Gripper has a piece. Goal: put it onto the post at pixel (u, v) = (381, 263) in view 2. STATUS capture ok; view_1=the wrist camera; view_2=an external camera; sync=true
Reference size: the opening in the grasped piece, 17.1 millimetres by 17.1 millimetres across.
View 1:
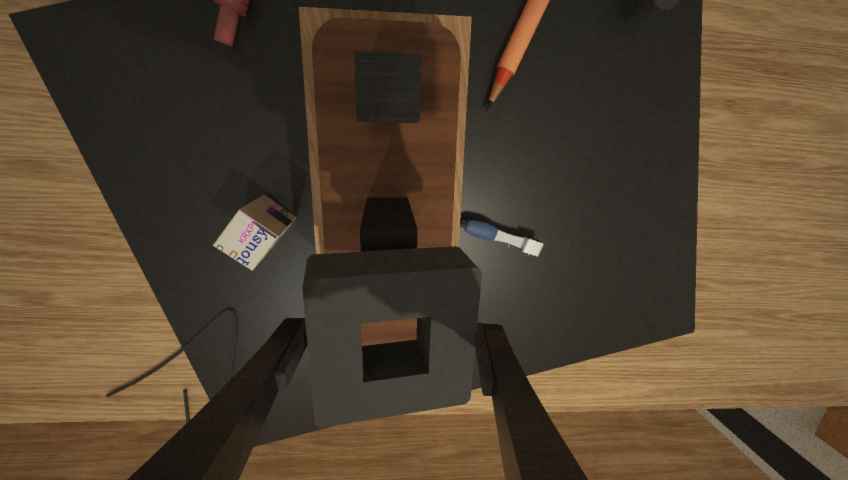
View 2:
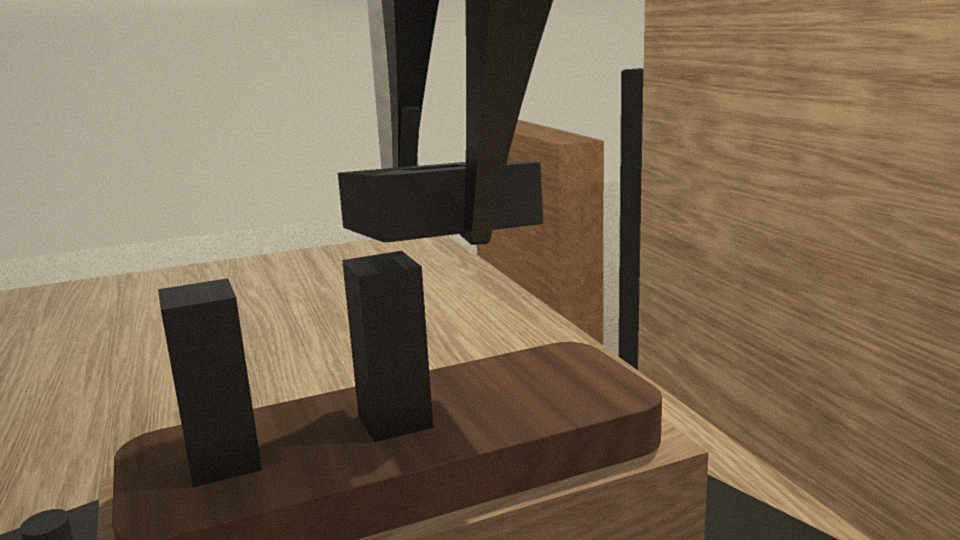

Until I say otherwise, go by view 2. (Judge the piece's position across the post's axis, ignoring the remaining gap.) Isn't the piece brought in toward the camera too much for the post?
No
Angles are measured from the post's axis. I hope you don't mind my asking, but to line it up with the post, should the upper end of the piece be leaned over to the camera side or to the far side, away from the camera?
Camera side
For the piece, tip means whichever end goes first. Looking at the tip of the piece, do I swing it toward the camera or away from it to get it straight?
Away
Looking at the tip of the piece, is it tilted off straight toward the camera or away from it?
Toward
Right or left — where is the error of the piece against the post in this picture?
Right
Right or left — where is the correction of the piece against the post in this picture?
Left
